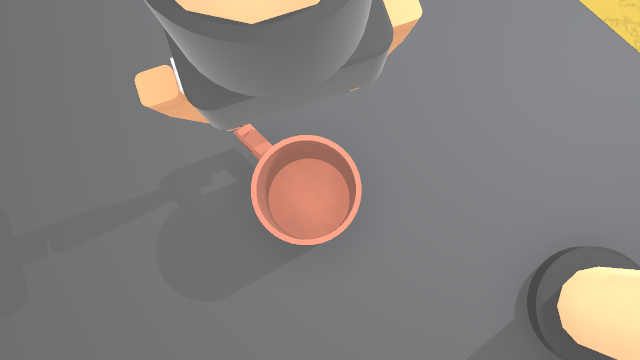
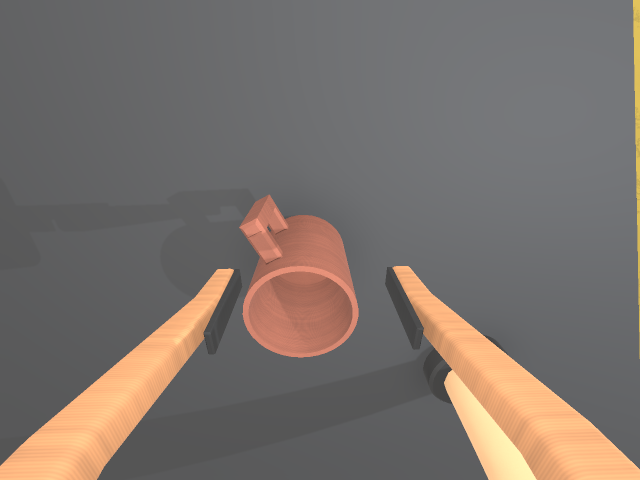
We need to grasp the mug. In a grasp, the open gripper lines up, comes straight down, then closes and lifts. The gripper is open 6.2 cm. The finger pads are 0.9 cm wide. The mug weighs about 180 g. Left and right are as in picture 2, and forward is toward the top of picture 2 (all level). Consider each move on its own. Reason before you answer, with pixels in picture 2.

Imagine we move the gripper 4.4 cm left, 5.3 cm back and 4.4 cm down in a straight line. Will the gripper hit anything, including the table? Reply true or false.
Path of the gripper's tip: (314, 276) to (247, 309)
Height above the table: 11.4 cm to 7.0 cm
Nothing is in the way.
Answer: false

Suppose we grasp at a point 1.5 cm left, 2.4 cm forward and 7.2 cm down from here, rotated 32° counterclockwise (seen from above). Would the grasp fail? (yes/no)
Open fingertips: (250, 207) and (331, 155)
Their height above the table: 4.3 cm
Way in: a finger hits the mug at (244, 229).
Answer: yes

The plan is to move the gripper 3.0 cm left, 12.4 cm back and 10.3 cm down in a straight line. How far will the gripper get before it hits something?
Path of the gripper's tip: (314, 276) to (283, 327)
Height above the table: 11.4 cm to 1.1 cm
After 5.1 cm, a finger hits the mug at (243, 307).
Answer: About 5.1 cm

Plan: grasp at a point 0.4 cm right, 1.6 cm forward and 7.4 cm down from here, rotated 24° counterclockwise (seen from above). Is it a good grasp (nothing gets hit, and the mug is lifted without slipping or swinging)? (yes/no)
Open fingertips: (277, 212) and (364, 173)
Their height above the table: 4.0 cm
Way in: a finger hits the mug at (265, 238).
Answer: no

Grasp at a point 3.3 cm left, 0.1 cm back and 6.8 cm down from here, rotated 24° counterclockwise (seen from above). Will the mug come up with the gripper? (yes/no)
Open fingertips: (222, 239) and (306, 202)
Their height above the table: 4.6 cm
Way in: clear.
The fingers overlap it by 2.5 cm from their tips.
Width at the pads: 1.2 cm
Once gripped, the pads press on it head-on.
Weight: about 180 g
Center of mass: (299, 267), 4.8 cm horizontally from the middle of where it's gripped
The pads can hold that.
Answer: yes

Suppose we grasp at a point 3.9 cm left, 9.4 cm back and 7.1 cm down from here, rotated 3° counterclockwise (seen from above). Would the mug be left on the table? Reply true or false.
Open fingertips: (227, 329) and (304, 324)
Their height above the table: 4.3 cm
Way in: clear.
Between the pads: nothing. They close 0.4 cm to the side of it.
Answer: true

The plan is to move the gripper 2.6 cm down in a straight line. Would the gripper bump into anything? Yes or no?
Path of the gripper's tip: (314, 276) to (313, 249)
Height above the table: 11.4 cm to 8.9 cm
Nothing is in the way.
Answer: No

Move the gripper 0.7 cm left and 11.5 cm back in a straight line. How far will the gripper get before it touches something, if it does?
Path of the gripper's tip: (314, 276) to (303, 437)
Height above the table: 11.4 cm to 11.4 cm
Nothing is in the way.
Answer: All the way
